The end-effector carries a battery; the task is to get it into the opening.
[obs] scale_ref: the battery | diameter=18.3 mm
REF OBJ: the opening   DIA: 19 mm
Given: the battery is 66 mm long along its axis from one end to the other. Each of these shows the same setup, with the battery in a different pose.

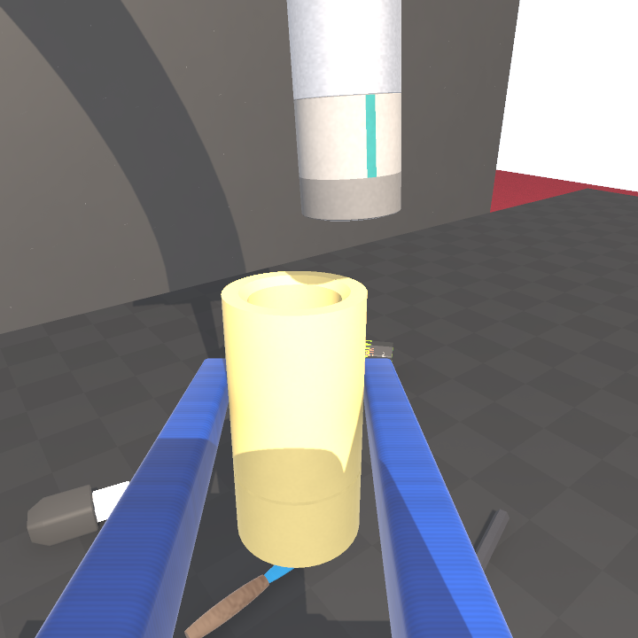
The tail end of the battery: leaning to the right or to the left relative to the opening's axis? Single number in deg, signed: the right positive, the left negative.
-3
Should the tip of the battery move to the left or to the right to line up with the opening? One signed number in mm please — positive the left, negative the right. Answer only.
+10.8

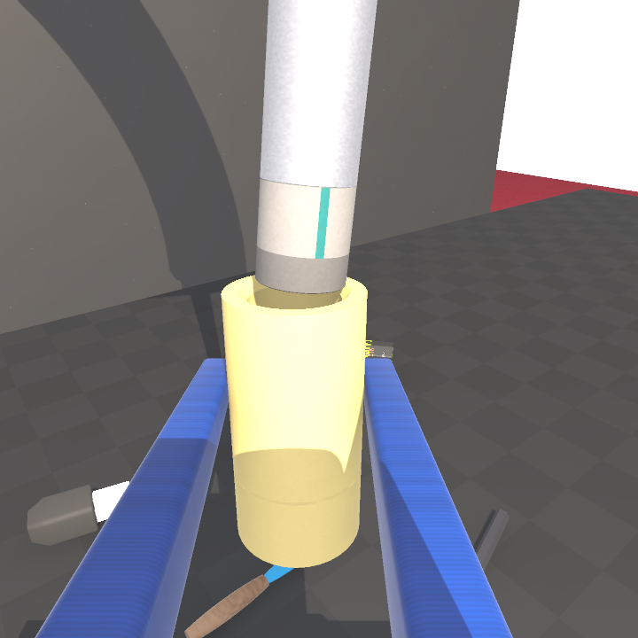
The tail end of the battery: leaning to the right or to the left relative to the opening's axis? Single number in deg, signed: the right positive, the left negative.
+5
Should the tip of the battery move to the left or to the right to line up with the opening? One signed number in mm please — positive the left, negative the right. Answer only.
+1.2

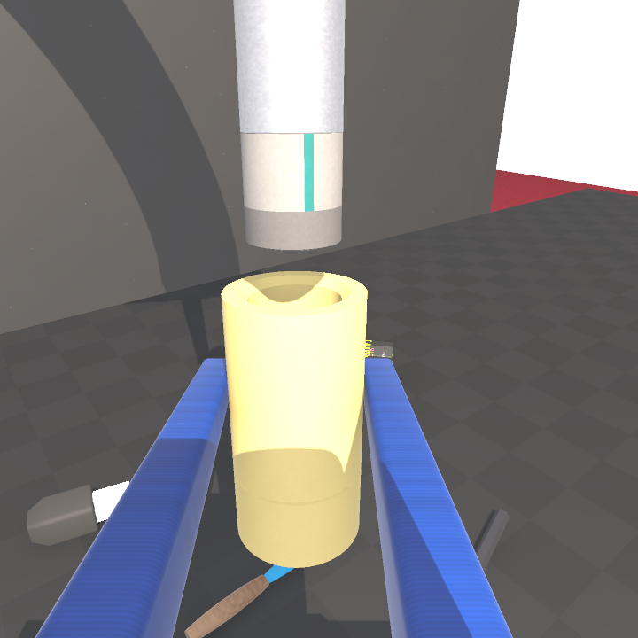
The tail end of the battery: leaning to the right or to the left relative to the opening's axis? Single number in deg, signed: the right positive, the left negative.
0
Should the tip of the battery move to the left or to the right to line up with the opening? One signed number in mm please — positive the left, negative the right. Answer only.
0.0

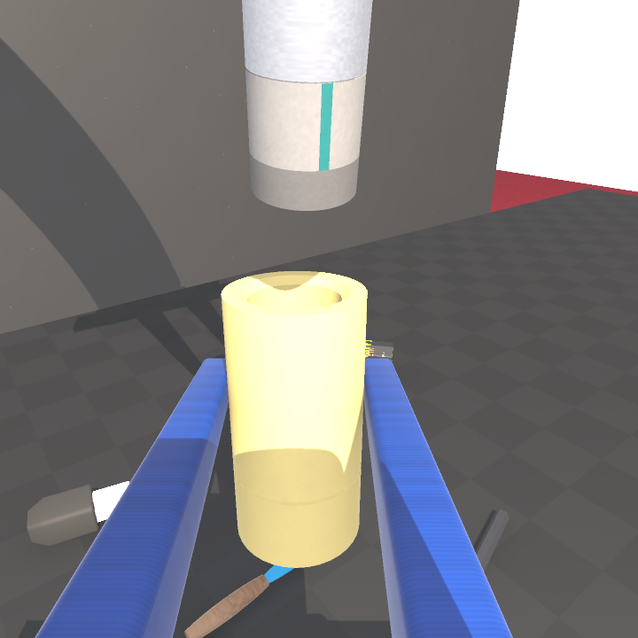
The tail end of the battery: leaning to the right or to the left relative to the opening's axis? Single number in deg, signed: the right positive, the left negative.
+1
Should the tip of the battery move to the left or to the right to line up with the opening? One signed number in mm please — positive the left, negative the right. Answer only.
+2.0
